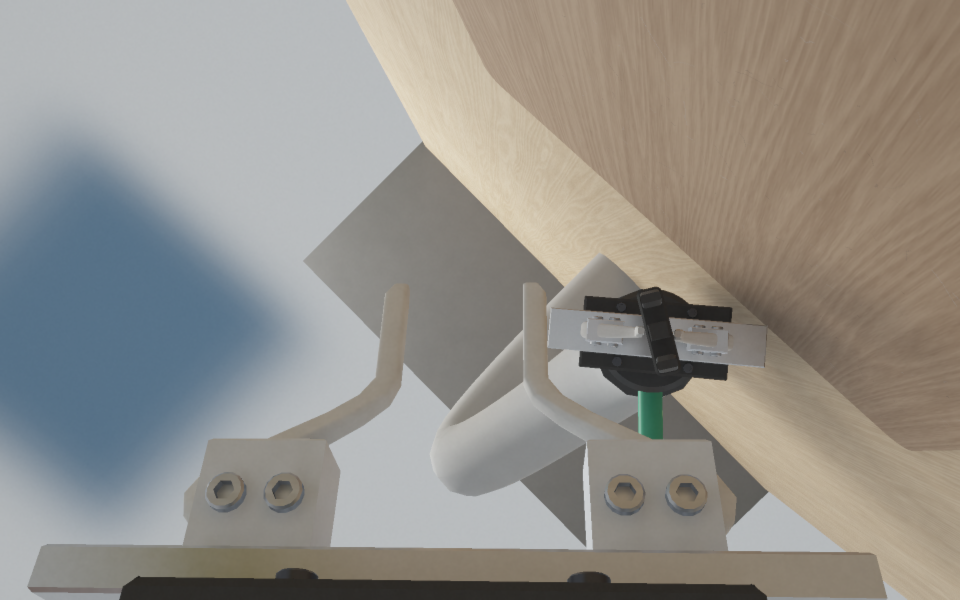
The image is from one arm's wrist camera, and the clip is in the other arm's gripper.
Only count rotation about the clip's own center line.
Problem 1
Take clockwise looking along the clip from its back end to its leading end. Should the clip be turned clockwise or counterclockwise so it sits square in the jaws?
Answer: counterclockwise
